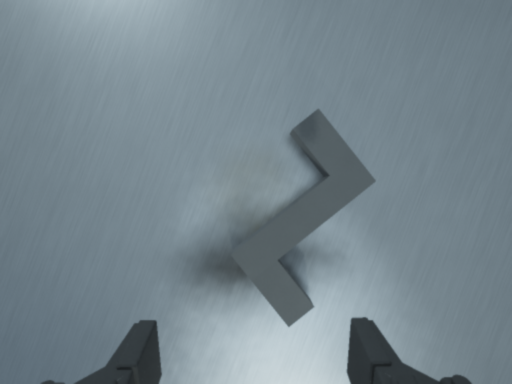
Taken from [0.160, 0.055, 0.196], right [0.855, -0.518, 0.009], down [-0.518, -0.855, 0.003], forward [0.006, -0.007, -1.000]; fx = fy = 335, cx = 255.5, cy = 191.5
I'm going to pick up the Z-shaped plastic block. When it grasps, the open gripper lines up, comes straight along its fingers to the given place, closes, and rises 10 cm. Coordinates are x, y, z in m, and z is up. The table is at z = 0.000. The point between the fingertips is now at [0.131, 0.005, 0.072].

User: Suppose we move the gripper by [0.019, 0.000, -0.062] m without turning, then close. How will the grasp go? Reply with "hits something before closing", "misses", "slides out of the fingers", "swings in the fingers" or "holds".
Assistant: holds

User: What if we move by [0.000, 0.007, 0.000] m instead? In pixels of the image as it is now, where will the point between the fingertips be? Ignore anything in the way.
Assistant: [244, 330]

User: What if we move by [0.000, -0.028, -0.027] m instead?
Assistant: [285, 370]

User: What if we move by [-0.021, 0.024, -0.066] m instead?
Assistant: [199, 275]
